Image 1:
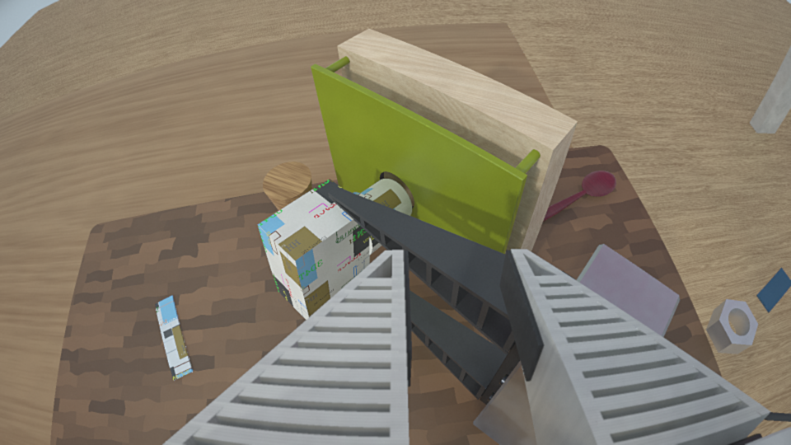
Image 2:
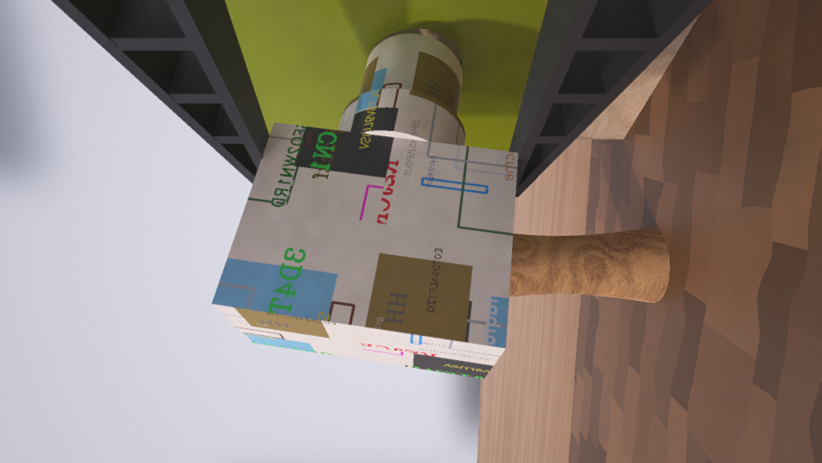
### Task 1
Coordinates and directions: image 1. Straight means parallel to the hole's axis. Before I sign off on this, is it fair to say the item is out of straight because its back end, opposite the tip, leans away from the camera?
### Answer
No
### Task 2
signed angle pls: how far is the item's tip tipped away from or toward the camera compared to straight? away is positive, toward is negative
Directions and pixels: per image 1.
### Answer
+7°
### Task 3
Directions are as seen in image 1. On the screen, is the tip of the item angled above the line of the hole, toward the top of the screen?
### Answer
No
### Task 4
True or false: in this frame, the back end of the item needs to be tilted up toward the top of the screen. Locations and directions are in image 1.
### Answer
False
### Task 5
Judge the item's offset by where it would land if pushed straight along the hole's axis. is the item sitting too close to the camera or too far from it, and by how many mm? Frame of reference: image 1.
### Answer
too close to the camera, 2 mm
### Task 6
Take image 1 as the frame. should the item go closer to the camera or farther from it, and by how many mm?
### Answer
farther from the camera, 2 mm
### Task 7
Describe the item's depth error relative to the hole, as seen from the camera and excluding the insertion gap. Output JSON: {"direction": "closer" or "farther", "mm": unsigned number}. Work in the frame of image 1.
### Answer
{"direction": "closer", "mm": 2}
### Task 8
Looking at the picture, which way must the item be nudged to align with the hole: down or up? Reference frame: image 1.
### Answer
Up
